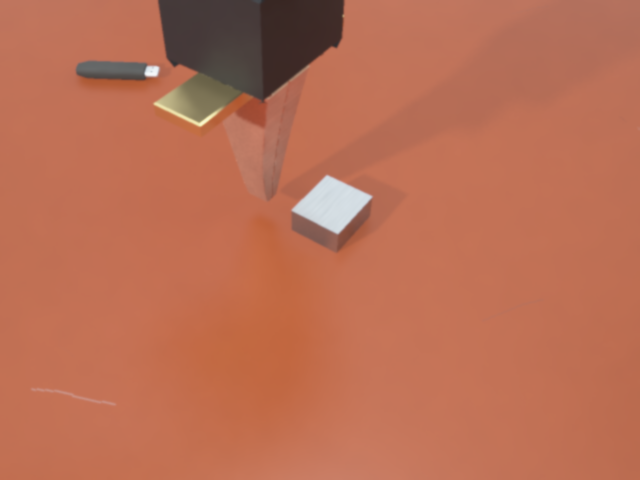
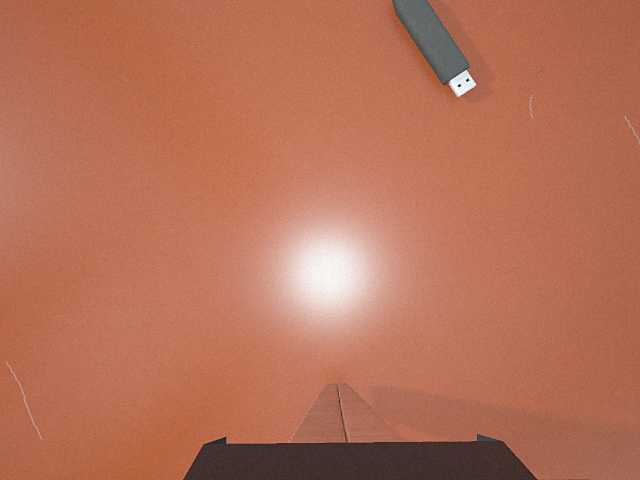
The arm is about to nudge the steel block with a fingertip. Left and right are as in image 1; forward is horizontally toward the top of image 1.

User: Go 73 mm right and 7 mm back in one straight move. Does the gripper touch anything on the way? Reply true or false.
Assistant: true
